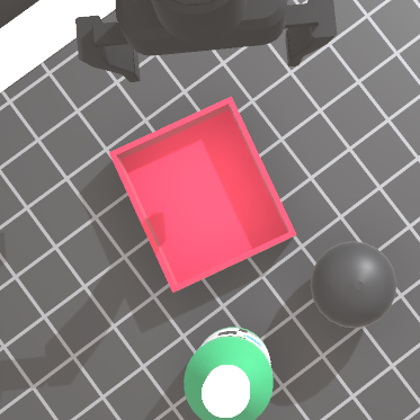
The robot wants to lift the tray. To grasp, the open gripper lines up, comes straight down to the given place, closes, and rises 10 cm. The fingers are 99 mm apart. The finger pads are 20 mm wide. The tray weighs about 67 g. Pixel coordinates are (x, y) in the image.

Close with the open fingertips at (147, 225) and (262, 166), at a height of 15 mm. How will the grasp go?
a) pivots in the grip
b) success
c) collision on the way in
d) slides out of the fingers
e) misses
c
